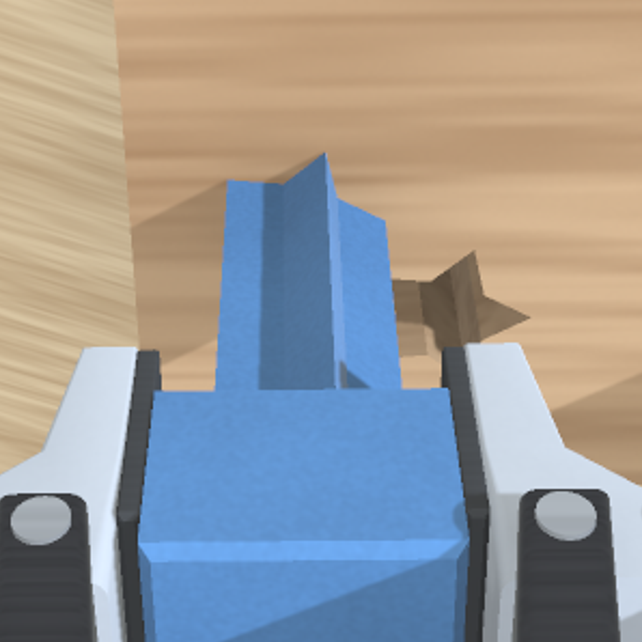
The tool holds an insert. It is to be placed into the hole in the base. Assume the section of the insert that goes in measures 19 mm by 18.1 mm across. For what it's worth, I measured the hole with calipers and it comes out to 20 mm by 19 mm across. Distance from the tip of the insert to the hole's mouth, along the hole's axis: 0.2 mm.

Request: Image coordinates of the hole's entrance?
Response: (443, 318)
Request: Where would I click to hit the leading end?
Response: (299, 221)
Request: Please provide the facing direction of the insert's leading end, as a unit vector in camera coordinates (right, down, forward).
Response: [0.01, -0.47, 0.88]
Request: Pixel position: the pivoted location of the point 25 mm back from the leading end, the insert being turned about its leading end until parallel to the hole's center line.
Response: (300, 363)
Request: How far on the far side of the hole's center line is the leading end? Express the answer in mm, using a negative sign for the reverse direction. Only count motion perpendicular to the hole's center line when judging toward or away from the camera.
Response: -15.7
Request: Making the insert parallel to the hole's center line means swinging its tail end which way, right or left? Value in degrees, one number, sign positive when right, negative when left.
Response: 0
